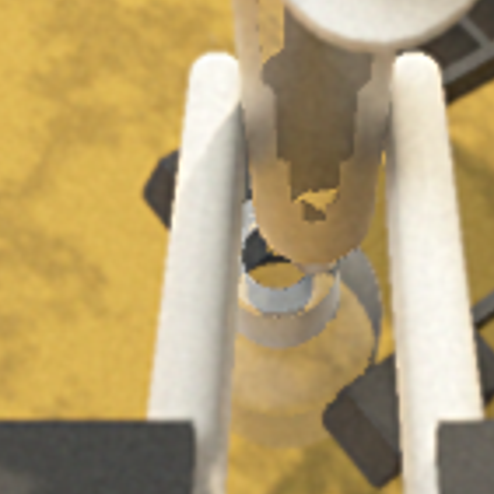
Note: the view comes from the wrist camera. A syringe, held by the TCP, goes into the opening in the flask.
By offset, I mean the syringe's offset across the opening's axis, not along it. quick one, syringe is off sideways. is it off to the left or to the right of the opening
to the right

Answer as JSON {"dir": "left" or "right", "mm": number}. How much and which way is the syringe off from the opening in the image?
{"dir": "right", "mm": 3.1}
